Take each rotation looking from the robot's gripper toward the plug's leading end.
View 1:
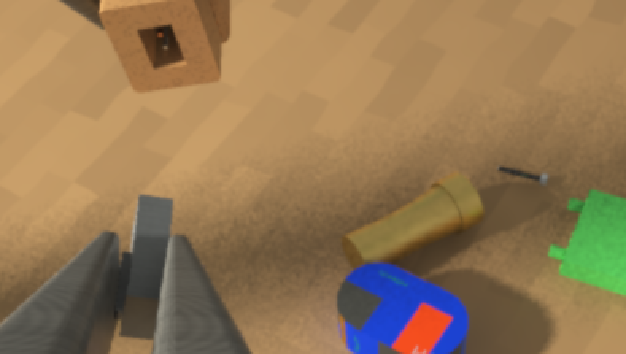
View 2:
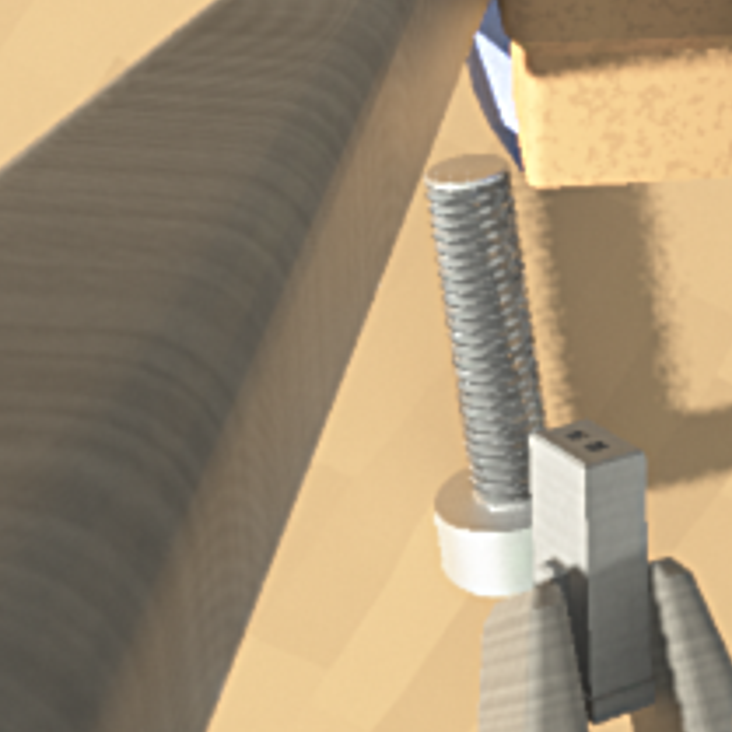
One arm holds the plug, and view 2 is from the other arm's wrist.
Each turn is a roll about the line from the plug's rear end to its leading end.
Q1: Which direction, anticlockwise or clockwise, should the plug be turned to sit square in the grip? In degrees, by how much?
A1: 8° anticlockwise

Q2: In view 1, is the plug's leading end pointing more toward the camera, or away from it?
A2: away
